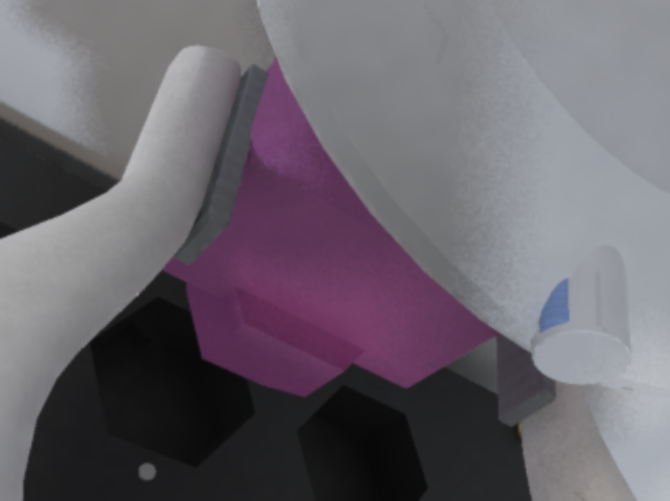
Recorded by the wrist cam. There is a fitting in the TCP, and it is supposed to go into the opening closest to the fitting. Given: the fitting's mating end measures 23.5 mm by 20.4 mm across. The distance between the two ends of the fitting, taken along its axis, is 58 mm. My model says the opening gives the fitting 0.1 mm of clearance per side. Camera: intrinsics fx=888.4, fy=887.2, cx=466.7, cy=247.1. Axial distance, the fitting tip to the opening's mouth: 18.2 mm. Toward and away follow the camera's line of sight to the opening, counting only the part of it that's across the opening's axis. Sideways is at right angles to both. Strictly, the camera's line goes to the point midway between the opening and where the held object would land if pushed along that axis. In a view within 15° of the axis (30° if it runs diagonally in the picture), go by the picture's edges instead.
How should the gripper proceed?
It's lined up and straight, so guide it straight in.
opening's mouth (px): [176, 379]
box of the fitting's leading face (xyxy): [189, 267, 300, 382]
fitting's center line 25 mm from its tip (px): [370, 223]
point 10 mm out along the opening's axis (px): [213, 350]
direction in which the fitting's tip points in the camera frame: [-0.65, 0.45, 0.61]
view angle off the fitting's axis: 38.2 deg
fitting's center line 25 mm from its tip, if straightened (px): [371, 224]
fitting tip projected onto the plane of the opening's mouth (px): [176, 379]
